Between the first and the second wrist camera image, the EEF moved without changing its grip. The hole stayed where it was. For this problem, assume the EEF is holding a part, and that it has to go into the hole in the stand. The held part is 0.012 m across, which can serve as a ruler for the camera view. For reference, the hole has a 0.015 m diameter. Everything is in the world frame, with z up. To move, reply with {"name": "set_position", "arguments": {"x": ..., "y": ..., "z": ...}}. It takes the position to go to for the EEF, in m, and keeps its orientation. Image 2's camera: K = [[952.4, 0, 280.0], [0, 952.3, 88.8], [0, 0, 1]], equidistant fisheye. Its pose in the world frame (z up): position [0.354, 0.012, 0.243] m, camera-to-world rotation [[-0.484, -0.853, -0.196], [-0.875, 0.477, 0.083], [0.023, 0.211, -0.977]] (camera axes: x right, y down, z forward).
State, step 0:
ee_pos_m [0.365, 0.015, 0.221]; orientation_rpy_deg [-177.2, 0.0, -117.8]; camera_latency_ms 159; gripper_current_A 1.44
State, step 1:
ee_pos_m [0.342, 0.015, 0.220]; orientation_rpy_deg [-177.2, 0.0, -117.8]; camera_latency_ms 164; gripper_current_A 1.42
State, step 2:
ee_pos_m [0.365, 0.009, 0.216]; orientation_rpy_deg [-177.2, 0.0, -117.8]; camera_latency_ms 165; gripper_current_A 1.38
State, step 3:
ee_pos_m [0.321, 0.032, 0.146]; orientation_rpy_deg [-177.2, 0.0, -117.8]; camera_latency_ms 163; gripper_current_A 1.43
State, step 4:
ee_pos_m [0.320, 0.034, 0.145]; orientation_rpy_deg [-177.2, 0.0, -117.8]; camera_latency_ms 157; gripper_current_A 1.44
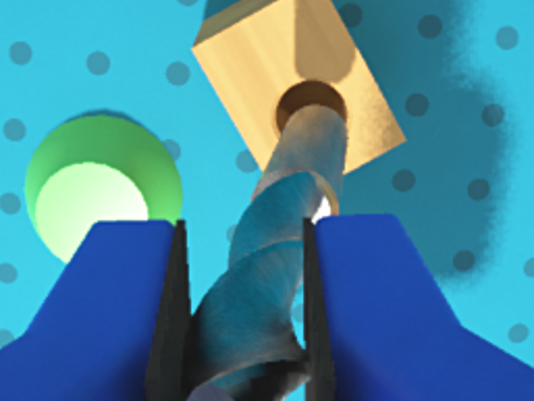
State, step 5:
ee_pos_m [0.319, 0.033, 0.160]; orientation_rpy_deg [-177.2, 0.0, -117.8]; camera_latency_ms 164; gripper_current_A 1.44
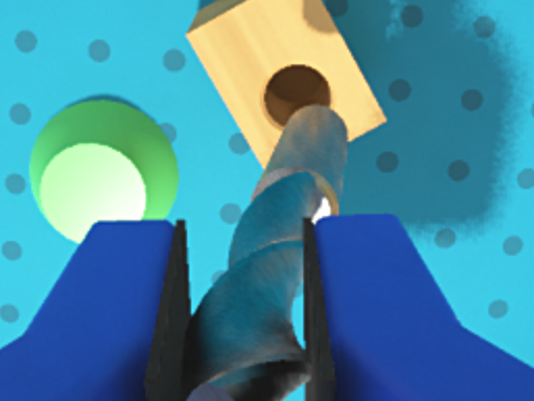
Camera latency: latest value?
164 ms
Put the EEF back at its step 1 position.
{"name": "set_position", "arguments": {"x": 0.342, "y": 0.015, "z": 0.220}}
